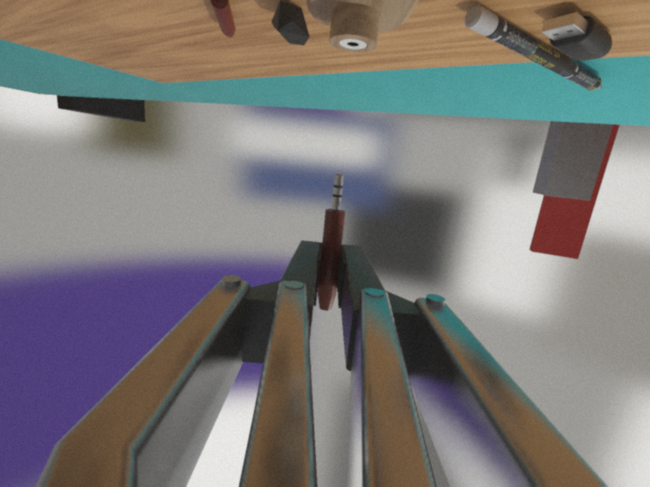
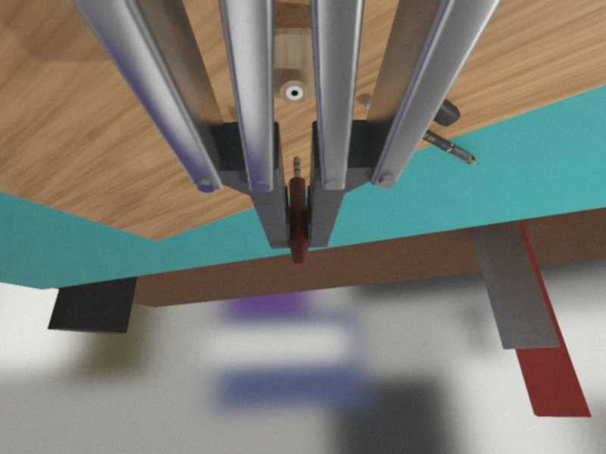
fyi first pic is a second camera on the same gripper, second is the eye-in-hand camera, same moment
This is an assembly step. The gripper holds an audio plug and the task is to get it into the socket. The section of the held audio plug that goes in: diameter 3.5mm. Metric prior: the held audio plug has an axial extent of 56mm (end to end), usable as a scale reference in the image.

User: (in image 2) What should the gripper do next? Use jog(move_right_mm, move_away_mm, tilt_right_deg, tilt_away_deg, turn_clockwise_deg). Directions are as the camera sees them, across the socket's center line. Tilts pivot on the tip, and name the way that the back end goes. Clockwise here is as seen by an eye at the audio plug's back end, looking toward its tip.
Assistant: jog(0.0, 0.0, 0, 0, 0)
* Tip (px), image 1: [339, 173]
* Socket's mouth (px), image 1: [352, 44]
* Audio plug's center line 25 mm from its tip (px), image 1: [332, 237]
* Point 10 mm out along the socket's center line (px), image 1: [349, 75]
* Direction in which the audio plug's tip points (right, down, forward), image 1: [0.10, -0.96, -0.25]
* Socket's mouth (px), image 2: [294, 93]
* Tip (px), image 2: [296, 157]
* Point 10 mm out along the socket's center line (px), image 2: [295, 106]
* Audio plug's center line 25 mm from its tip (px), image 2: [297, 201]
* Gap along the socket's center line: 43.8 mm
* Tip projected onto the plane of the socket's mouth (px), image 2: [294, 93]
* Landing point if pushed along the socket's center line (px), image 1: [353, 44]
